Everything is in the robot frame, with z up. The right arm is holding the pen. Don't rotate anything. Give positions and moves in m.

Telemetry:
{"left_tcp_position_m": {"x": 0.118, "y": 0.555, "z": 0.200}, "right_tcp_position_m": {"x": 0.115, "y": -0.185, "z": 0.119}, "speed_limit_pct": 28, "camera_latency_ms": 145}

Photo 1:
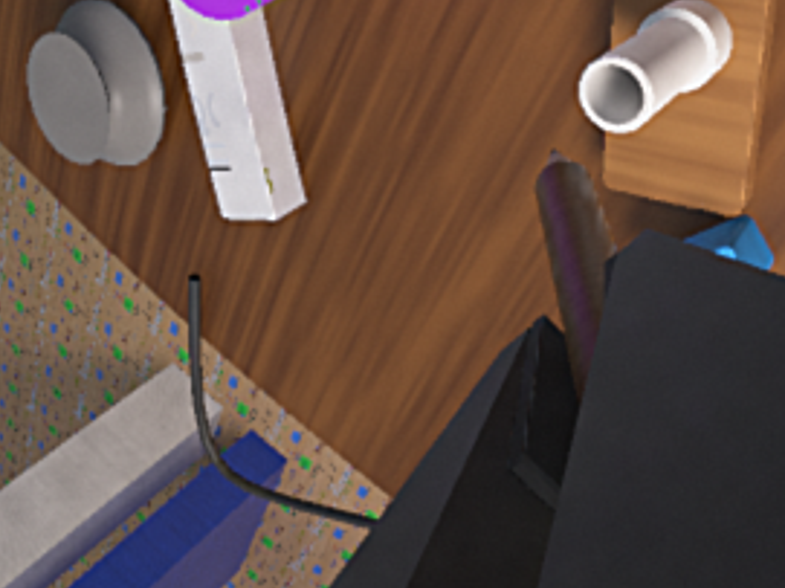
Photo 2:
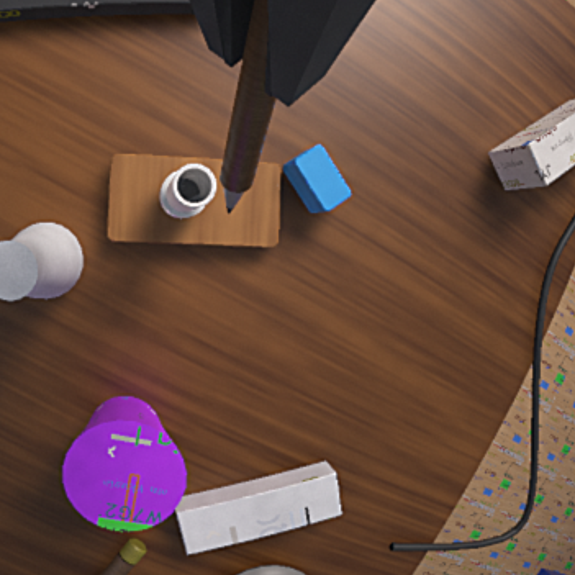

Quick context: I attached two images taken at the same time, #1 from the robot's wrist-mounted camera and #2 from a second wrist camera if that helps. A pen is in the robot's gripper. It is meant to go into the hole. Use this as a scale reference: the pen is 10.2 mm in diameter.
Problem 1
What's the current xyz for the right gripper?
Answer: {"x": 0.115, "y": -0.185, "z": 0.119}
